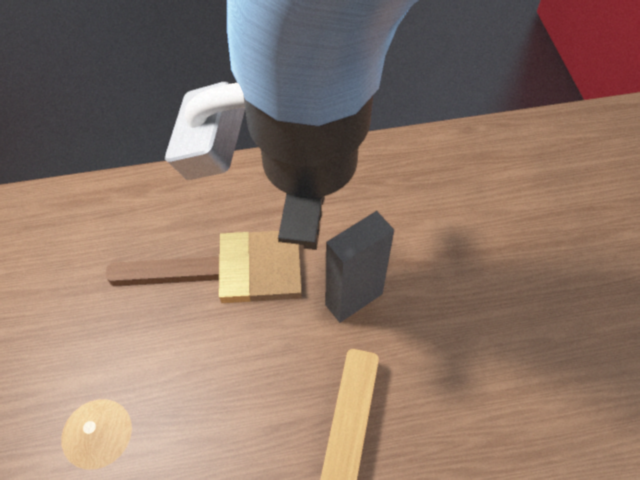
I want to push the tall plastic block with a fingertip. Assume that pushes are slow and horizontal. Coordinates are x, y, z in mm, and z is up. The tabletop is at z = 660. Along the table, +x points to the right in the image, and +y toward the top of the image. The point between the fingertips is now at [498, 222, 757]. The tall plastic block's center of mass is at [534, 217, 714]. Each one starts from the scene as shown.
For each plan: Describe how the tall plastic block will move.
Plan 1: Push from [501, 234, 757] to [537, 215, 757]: It starts to tip over.
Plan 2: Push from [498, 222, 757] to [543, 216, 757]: It starts to tip over.
